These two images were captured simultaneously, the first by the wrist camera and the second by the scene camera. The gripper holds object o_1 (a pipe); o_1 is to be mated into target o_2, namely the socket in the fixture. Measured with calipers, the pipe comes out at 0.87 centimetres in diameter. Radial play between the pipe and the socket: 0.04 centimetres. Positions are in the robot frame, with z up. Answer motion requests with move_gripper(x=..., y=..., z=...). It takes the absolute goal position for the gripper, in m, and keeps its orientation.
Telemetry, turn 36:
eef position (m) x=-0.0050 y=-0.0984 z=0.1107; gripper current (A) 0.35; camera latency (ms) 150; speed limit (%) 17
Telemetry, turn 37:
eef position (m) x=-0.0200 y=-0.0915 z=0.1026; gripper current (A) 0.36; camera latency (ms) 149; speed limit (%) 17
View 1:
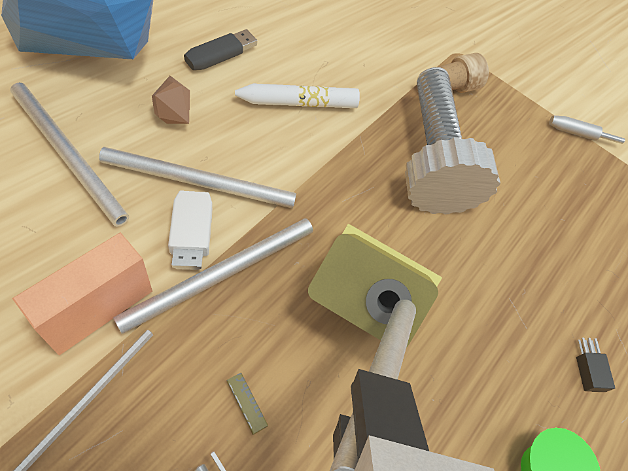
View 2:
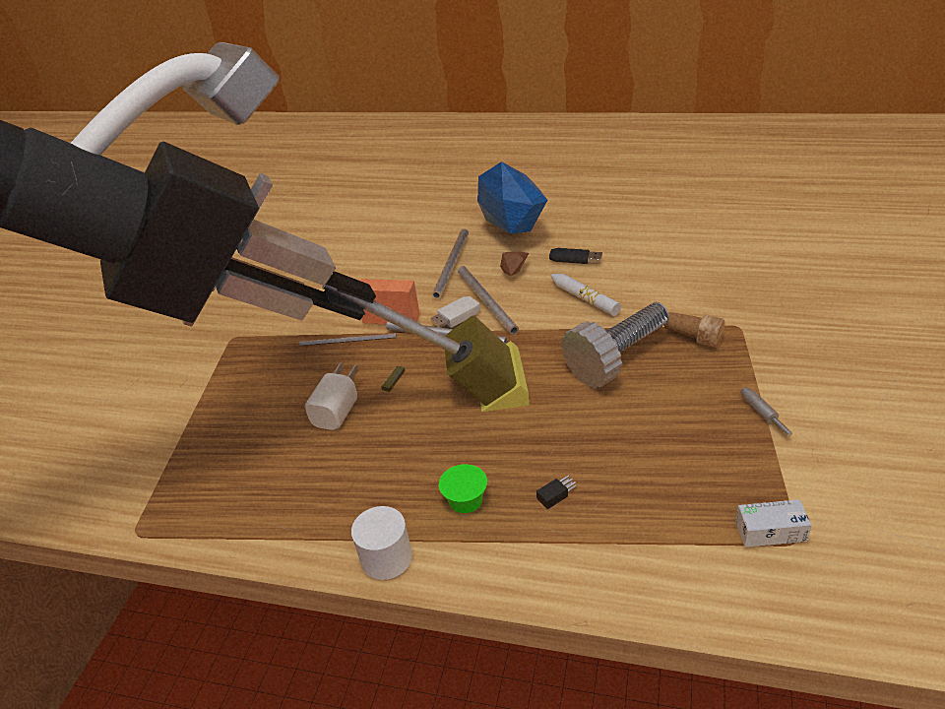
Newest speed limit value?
17%
